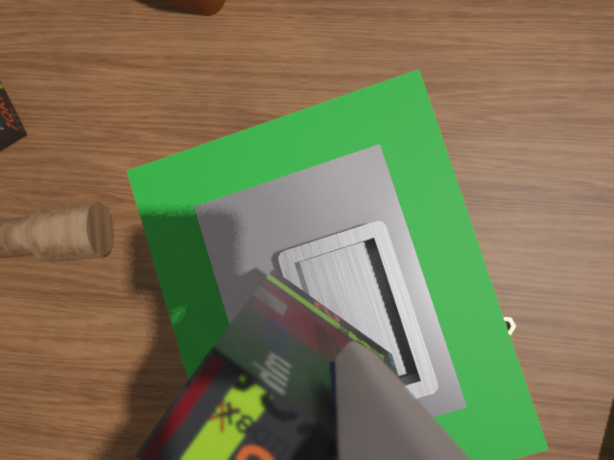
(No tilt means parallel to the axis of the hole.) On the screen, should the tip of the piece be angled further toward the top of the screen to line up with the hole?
No
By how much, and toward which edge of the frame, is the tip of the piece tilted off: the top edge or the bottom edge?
7.2° toward the top edge
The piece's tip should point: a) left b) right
b
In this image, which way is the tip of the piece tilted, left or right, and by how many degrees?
Left, 3.8 degrees
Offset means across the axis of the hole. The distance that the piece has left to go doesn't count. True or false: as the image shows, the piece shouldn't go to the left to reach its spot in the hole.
True
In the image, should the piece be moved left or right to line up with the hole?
Right
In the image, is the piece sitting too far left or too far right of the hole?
Left
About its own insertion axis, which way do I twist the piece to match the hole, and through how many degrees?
Clockwise, through 36.3 degrees.
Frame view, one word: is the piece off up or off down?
down
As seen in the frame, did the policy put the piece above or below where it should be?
Below
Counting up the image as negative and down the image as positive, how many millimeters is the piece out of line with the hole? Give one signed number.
+4.0 mm
